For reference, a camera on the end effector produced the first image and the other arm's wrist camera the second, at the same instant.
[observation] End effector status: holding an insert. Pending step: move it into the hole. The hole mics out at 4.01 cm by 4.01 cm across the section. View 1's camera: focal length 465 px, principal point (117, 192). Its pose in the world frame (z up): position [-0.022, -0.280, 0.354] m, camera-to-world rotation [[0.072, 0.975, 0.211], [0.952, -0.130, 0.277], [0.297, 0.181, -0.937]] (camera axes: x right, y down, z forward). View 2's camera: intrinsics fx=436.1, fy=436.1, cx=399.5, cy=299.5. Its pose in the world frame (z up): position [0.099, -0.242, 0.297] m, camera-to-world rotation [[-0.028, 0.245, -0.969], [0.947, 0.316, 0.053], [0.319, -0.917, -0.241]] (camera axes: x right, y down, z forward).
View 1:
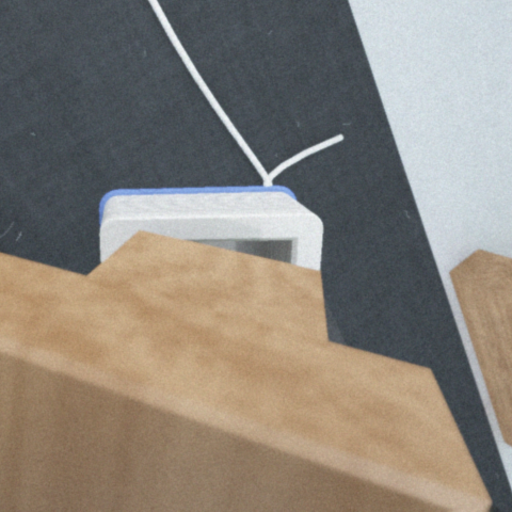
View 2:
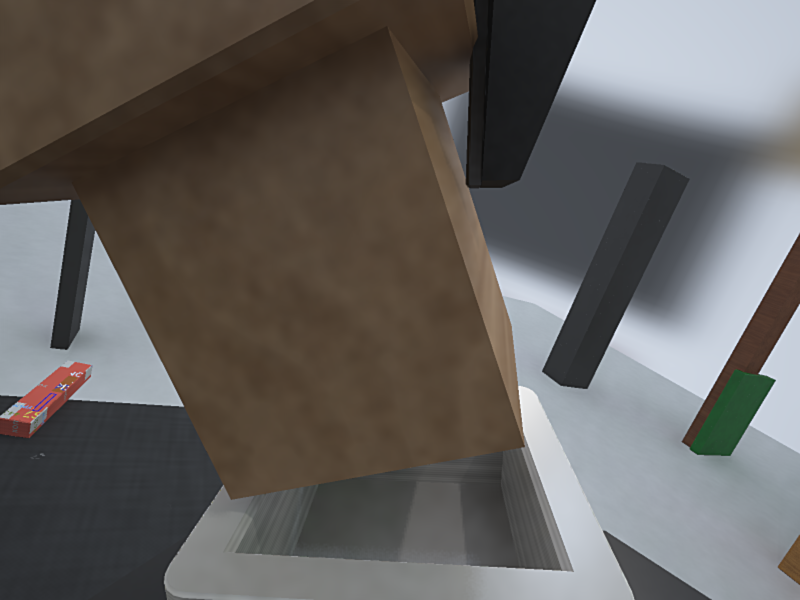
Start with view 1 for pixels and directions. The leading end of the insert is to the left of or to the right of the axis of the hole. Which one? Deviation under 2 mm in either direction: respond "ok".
ok
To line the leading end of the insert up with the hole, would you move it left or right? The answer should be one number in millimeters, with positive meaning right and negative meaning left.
+1
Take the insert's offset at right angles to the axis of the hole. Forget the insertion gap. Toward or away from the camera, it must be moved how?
Away from the camera
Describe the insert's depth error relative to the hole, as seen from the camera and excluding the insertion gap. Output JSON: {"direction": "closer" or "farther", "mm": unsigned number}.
{"direction": "closer", "mm": 3}
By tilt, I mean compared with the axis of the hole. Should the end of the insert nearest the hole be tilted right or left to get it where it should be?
left
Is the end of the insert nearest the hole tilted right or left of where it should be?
right
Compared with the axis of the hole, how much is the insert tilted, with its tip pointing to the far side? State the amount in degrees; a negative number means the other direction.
+8
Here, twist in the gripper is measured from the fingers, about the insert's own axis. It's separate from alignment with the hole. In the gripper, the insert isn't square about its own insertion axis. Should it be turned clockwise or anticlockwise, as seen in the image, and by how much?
anticlockwise, 7°
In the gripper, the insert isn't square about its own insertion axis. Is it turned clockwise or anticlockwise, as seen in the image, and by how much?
clockwise, 7°
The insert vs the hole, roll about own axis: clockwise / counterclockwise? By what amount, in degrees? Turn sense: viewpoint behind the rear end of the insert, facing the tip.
8 degrees clockwise
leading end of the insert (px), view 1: (210, 328)
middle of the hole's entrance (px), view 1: (209, 317)
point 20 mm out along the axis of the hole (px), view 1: (225, 365)
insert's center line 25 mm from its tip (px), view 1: (186, 392)
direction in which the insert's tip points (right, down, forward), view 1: [0.36, -0.20, 0.91]
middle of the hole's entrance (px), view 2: (404, 454)
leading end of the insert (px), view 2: (396, 396)
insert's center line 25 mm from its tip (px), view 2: (341, 254)
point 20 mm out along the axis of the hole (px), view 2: (403, 341)
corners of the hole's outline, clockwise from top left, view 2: (315, 393), (506, 399), (562, 564), (234, 546)
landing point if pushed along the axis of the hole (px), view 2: (397, 445)
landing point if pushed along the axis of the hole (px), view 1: (204, 309)
